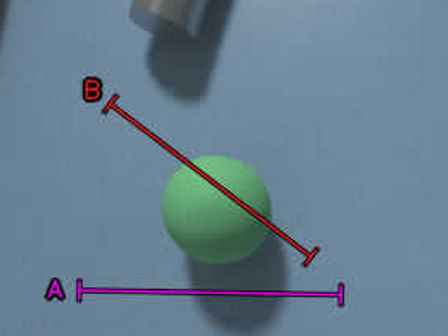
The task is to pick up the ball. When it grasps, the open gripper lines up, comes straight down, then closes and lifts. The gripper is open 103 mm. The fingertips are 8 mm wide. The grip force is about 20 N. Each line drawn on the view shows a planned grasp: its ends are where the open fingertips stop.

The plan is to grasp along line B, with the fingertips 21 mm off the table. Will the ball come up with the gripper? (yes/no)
yes
